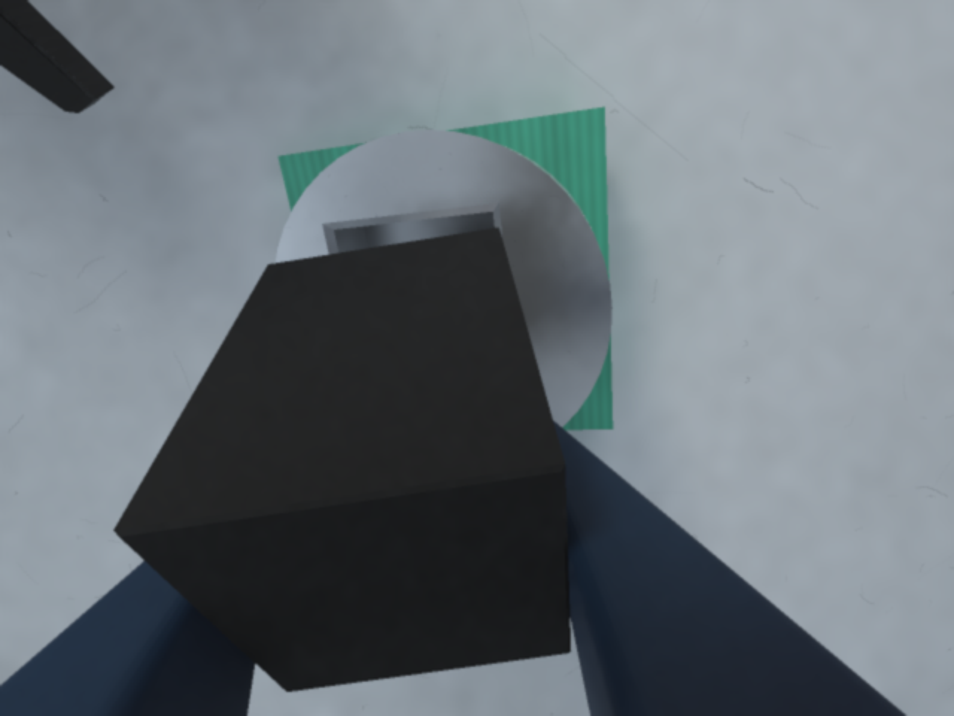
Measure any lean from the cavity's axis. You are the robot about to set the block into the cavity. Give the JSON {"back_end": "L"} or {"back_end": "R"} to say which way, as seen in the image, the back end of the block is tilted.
{"back_end": "R"}
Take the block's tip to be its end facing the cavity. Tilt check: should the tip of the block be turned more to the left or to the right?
right
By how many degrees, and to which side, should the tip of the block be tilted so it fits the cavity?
14° to the right
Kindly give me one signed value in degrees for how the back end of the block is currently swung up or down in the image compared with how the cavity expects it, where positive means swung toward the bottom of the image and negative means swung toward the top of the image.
+17°
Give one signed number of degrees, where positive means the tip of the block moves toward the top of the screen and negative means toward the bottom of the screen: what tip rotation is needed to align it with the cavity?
-17
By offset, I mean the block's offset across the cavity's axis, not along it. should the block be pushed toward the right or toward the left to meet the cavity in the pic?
toward the left
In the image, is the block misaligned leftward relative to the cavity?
No
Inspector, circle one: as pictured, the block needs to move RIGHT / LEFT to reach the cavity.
Left
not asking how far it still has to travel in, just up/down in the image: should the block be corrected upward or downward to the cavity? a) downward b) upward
a
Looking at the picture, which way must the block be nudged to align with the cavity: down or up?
Down
